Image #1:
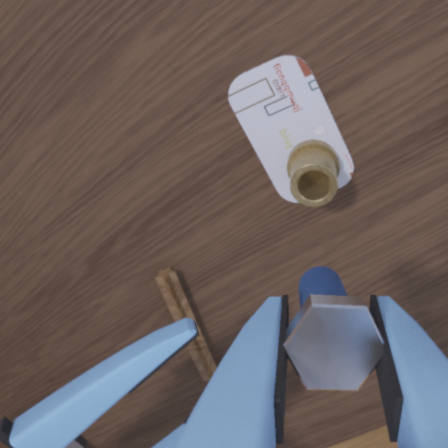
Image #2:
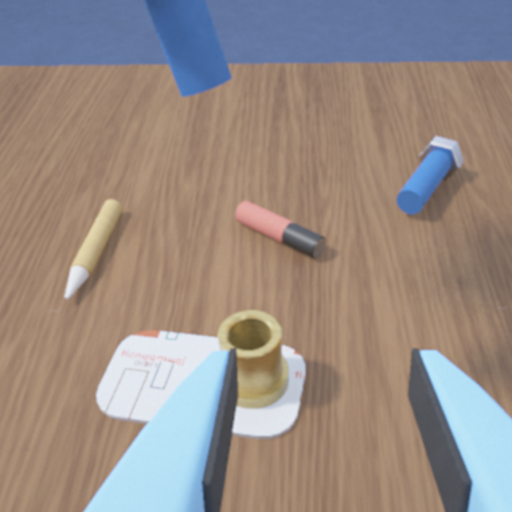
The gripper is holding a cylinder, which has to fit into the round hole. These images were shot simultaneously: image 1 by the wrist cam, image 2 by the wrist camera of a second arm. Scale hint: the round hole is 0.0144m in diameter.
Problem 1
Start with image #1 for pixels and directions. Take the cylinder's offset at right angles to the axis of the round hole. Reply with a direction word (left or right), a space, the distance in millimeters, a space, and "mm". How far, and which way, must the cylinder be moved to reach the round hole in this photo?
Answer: left 0.8 mm

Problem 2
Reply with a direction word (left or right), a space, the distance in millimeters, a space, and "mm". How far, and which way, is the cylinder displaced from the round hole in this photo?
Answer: right 0.8 mm

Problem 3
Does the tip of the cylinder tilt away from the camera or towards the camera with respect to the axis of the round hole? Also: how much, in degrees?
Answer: away, 22 degrees

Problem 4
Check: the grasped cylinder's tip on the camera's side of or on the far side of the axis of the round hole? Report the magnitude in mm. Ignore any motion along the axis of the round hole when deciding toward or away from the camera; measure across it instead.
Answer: camera's side, 6.3 mm

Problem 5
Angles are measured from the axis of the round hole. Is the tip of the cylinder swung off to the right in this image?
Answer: No.

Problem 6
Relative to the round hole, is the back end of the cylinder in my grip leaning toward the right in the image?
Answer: Yes

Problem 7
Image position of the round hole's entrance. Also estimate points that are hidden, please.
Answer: (314, 186)

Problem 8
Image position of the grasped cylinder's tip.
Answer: (320, 287)

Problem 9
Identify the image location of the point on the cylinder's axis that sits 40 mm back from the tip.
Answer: (333, 339)

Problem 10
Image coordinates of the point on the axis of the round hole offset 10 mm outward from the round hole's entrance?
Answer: (314, 196)

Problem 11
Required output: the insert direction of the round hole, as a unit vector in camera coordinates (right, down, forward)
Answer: [0.00, -0.59, 0.81]

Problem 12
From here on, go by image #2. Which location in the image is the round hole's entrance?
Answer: (249, 332)

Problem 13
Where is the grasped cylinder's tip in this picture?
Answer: (206, 86)

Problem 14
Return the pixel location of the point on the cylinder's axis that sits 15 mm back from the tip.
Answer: (181, 17)

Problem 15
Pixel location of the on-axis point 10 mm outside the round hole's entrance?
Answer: (247, 310)

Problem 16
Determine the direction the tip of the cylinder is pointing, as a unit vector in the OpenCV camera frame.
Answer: [0.30, 0.81, 0.51]

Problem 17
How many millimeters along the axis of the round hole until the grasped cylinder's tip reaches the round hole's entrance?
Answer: 80.2 mm

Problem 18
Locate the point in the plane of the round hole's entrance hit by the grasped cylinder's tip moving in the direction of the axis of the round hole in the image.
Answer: (235, 323)

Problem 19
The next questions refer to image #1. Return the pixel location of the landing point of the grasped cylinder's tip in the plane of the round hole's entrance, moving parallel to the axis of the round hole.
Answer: (315, 173)
